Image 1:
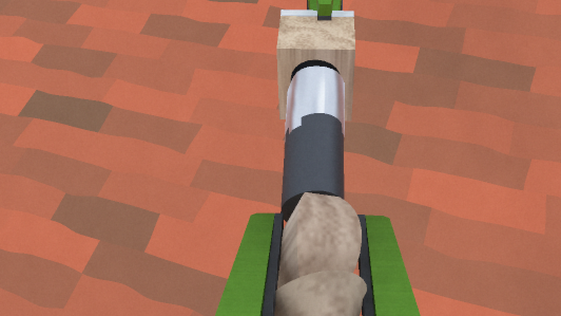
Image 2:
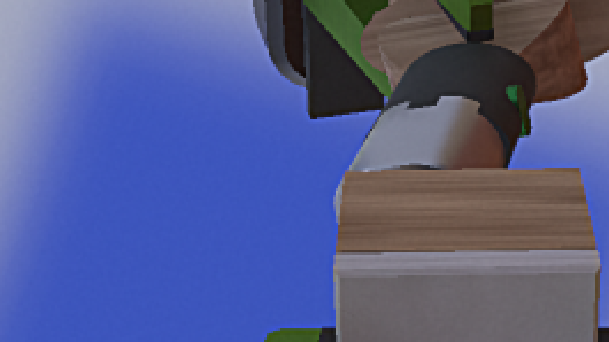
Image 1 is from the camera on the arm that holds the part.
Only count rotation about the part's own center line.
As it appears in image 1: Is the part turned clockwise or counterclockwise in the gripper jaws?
clockwise
